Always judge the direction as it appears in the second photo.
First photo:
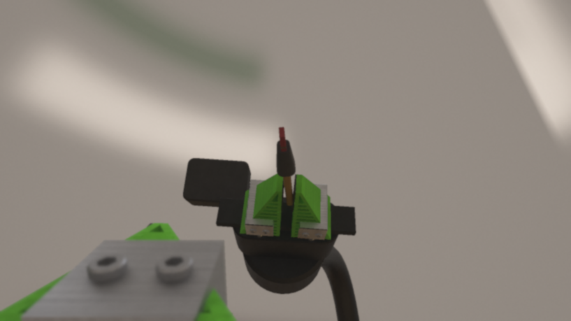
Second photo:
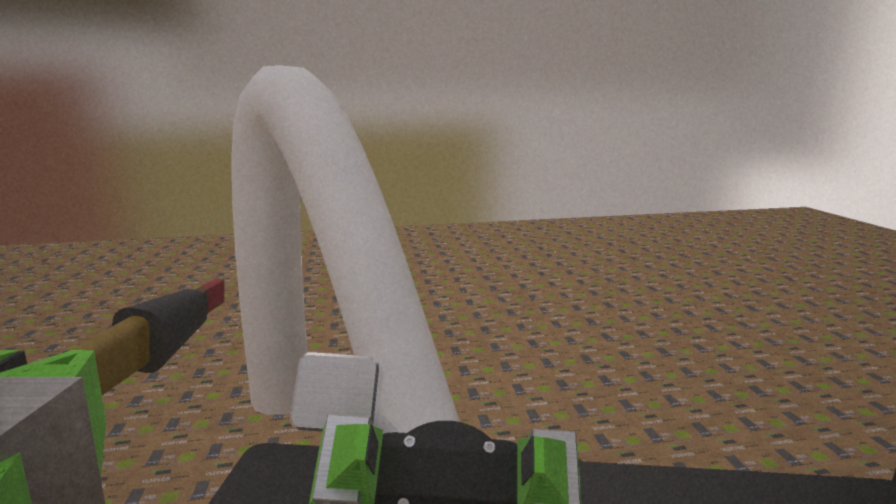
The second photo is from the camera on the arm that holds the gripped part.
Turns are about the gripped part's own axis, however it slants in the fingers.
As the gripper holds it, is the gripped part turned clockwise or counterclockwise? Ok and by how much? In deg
Clockwise, 7 degrees
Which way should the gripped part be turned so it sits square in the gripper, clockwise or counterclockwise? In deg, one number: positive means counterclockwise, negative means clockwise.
7
